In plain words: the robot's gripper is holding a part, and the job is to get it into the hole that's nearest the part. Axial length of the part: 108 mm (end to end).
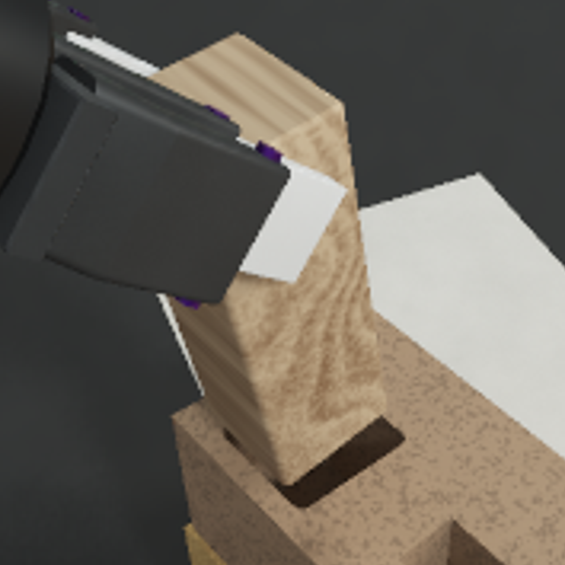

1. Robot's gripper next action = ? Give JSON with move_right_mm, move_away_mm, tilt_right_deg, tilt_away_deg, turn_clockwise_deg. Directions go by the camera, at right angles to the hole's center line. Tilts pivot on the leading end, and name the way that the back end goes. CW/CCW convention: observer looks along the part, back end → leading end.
{"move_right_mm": 3.8, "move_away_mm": -4.1, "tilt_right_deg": 7, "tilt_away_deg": 7, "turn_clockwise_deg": 0}

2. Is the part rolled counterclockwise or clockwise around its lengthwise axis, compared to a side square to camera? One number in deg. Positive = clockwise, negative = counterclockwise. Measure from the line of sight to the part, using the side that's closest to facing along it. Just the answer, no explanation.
-26
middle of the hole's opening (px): (313, 434)
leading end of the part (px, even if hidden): (299, 410)
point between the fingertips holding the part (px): (247, 182)
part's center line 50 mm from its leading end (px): (268, 294)
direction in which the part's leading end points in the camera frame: [0.00, 0.65, 0.76]
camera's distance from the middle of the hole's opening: 28.3 cm
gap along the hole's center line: 6.4 mm
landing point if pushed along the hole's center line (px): (300, 424)
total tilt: 10°
